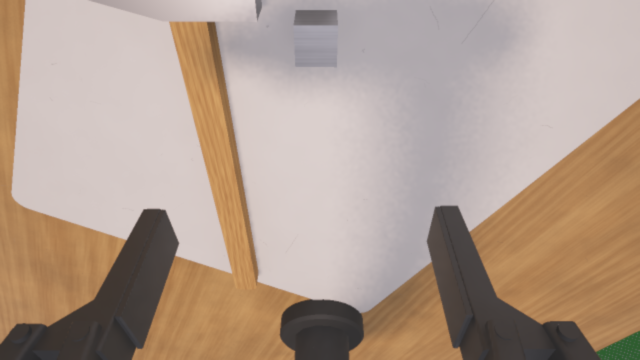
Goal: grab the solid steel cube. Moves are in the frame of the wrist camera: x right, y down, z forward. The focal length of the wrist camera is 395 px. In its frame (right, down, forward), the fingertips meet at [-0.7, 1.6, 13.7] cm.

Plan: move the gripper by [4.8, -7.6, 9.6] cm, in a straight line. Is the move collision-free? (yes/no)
yes
